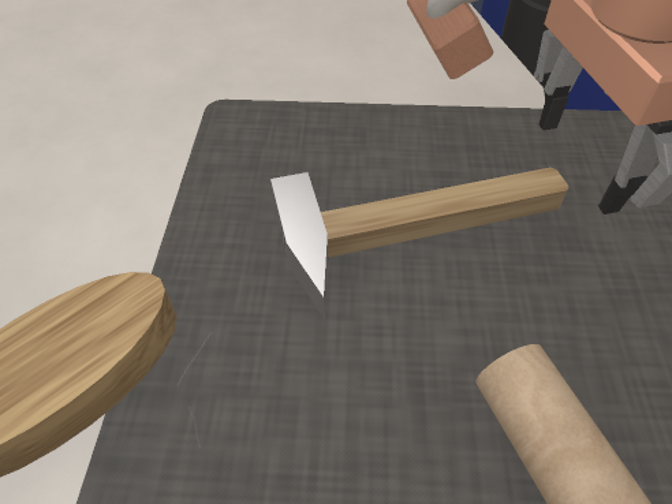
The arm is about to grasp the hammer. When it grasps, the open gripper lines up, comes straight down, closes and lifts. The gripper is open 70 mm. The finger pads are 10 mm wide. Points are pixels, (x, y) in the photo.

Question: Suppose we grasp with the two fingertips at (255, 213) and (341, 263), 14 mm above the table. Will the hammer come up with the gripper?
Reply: Yes.
